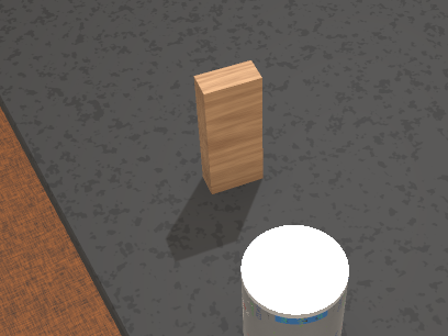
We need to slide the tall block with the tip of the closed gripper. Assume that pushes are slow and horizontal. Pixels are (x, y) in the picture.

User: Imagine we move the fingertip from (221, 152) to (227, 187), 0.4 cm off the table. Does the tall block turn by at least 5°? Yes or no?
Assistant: Yes
